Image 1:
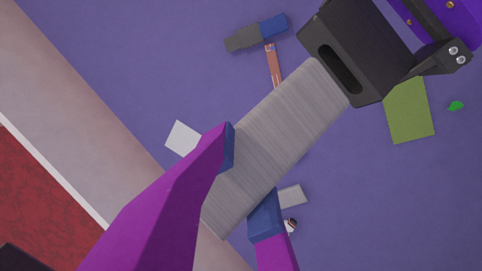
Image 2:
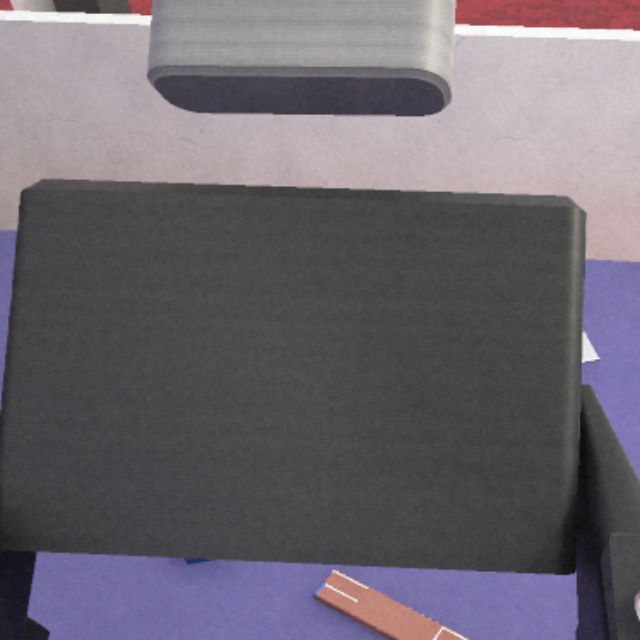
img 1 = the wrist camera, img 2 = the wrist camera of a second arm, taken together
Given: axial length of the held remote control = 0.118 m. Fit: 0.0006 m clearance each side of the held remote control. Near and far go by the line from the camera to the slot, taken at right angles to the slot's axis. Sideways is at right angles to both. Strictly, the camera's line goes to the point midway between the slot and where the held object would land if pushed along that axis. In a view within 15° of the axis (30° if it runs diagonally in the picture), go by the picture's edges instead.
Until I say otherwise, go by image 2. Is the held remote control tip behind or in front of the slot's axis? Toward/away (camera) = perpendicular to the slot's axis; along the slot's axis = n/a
In front
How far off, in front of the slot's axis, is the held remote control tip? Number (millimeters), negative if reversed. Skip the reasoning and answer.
2
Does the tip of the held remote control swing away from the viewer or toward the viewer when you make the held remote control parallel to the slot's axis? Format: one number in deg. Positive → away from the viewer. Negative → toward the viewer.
-1
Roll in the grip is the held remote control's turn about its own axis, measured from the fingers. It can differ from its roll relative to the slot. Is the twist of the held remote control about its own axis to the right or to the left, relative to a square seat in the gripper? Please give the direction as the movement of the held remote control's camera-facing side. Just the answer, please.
Right
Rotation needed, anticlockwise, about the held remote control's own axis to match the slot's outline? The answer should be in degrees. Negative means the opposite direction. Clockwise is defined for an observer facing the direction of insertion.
2
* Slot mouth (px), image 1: (339, 70)
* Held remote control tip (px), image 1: (328, 82)
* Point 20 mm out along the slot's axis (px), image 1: (322, 87)
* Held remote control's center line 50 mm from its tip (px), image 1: (279, 131)
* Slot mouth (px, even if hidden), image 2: (297, 212)
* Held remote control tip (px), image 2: (300, 96)
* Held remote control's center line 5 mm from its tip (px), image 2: (302, 62)
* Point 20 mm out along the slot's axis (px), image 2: (305, 75)
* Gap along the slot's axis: 16 mm
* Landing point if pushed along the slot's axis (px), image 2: (293, 206)
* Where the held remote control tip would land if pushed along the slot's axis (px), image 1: (342, 68)
